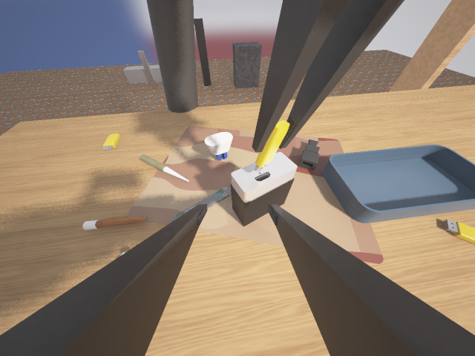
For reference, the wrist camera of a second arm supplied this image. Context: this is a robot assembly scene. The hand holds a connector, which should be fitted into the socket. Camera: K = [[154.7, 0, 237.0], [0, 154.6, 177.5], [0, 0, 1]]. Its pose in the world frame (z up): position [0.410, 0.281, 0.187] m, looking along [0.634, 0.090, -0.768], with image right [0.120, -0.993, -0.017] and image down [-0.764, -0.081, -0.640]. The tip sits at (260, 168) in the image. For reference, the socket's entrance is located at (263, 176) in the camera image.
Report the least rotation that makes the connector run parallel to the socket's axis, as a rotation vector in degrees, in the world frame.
[-14, -3, 0]
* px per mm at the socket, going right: 1.1

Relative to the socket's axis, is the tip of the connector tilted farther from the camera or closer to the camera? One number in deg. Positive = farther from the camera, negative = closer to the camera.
-4.7

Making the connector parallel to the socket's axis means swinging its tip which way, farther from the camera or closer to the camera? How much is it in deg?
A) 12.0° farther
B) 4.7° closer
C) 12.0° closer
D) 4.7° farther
D
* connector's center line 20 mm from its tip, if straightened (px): (262, 152)

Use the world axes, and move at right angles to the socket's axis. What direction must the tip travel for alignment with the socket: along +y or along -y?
-y
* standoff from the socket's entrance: 8 mm

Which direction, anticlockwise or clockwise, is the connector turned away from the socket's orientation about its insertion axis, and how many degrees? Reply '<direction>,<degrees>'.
anticlockwise,16.6

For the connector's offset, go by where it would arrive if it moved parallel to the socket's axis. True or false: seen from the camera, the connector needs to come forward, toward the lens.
True
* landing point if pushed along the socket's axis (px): (259, 173)

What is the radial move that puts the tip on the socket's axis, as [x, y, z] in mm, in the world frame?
[-3.6, -3.8, 0.0]

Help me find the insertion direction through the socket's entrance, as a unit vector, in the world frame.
[0.00, 0.00, -1.00]

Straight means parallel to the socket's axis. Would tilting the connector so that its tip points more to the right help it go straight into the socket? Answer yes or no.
yes

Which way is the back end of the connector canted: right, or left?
It's canted right.
